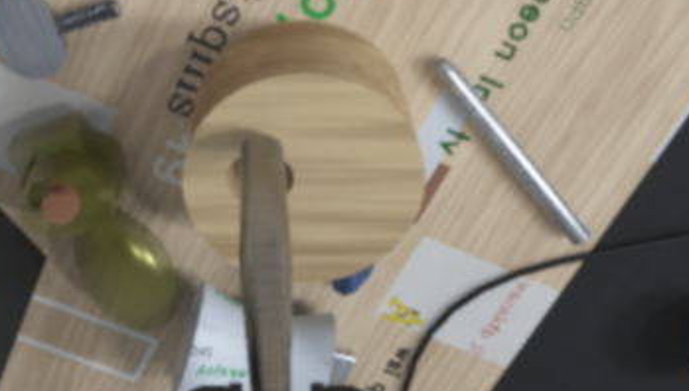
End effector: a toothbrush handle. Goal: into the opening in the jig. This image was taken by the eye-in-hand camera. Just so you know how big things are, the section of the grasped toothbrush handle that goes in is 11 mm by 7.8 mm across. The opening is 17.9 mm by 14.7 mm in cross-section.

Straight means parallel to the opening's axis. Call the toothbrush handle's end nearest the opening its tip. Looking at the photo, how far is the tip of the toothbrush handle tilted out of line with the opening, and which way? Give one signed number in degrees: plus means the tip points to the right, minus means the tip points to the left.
-2°
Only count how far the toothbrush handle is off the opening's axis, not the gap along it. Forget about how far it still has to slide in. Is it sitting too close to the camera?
Yes
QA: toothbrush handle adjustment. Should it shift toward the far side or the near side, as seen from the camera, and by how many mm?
Far side, 12 mm
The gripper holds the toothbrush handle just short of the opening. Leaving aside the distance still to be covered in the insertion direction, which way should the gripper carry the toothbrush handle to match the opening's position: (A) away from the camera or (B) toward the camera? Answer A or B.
A
